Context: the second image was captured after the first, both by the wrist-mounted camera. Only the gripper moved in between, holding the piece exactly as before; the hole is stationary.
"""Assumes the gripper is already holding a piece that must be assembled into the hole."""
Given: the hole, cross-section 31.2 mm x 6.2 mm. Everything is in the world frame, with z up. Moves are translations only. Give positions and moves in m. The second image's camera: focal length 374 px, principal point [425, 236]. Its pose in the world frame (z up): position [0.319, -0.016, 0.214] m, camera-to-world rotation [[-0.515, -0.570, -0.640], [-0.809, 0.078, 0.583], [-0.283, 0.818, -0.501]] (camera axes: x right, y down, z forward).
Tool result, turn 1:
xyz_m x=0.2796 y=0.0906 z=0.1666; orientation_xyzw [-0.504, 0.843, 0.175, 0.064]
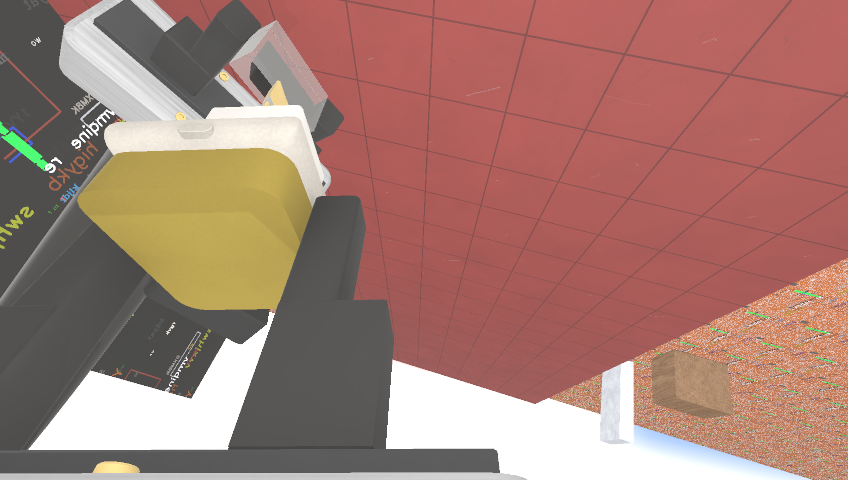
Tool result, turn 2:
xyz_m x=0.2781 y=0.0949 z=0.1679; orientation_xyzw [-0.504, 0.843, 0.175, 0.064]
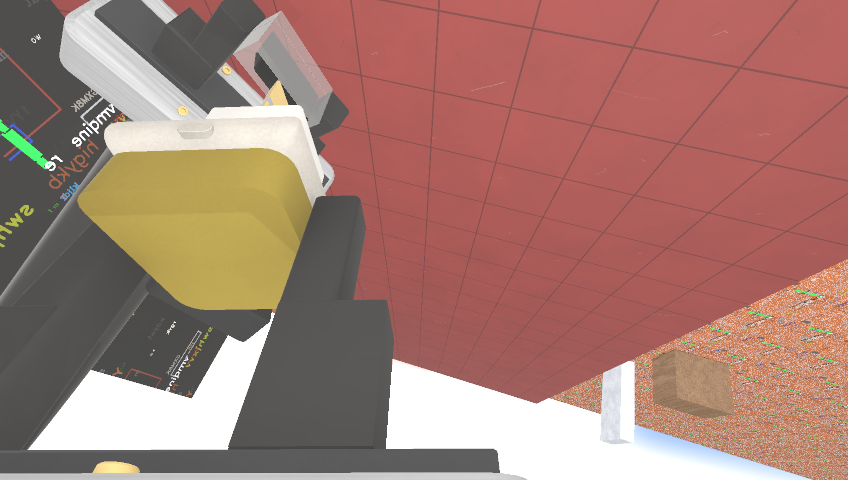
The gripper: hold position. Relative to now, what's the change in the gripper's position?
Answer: x=0.0000 y=0.0000 z=0.0000
